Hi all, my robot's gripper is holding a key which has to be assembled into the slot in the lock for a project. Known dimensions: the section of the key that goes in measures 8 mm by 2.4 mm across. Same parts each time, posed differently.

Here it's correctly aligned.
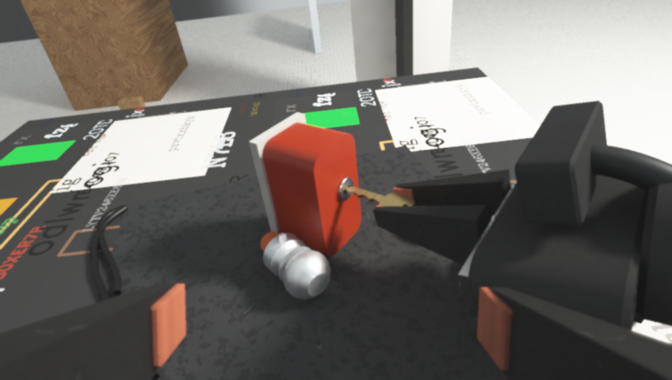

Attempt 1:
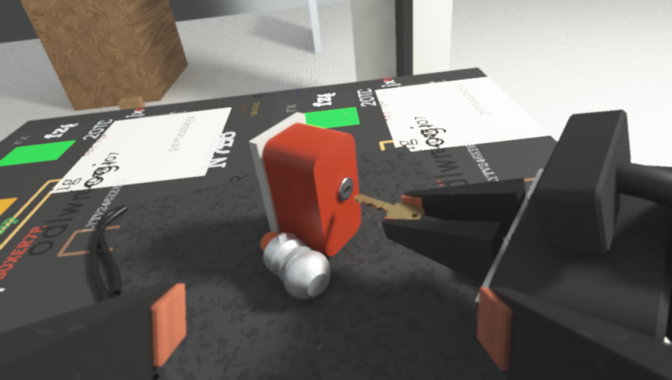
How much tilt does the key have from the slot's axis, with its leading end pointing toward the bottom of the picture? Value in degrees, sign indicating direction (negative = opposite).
-1
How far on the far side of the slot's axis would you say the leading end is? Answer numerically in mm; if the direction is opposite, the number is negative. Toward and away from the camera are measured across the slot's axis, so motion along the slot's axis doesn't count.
-4.4
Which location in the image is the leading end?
(355, 197)
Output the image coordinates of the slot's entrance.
(346, 189)

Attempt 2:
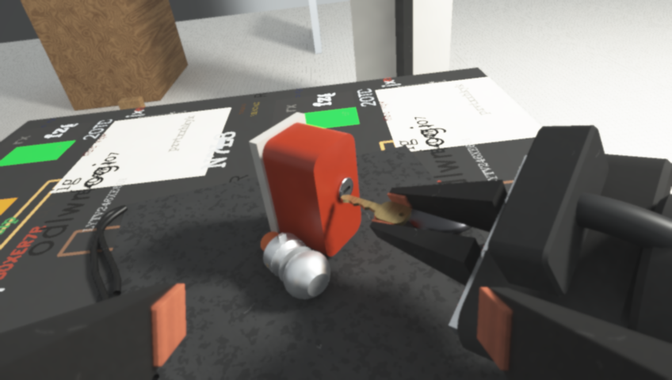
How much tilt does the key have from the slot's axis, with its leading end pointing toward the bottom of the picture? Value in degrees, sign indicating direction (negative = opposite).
1
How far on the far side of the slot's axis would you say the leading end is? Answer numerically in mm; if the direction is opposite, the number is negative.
-8.0
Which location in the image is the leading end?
(341, 197)
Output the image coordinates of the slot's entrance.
(346, 189)

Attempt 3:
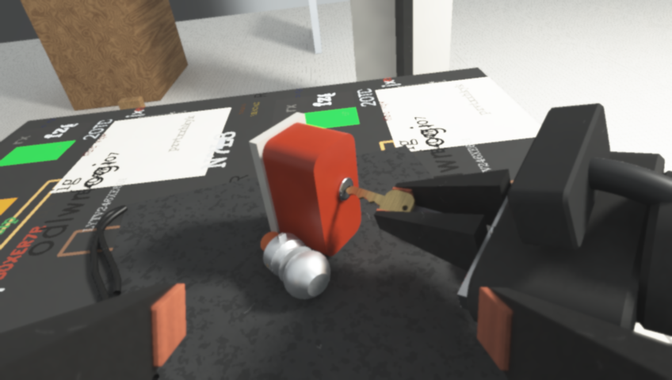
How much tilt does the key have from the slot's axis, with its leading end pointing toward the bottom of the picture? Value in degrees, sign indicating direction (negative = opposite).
0
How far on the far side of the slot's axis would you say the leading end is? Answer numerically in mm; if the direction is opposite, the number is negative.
-1.9
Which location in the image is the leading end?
(347, 190)
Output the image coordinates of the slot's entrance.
(346, 189)

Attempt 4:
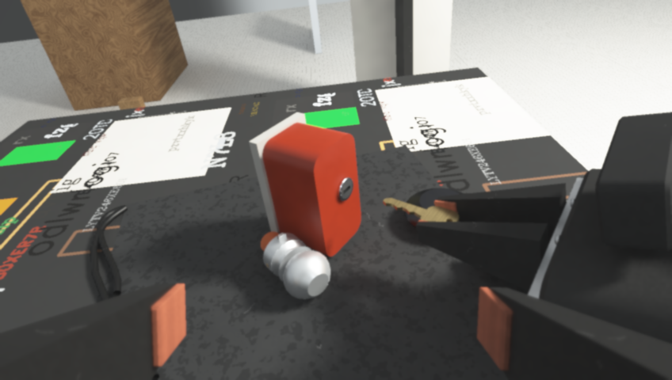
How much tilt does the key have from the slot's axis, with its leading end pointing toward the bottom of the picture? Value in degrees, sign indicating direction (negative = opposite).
-1
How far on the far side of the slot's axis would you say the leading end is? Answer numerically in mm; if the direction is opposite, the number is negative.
-0.1
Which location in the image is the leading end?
(384, 200)
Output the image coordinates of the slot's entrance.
(346, 189)
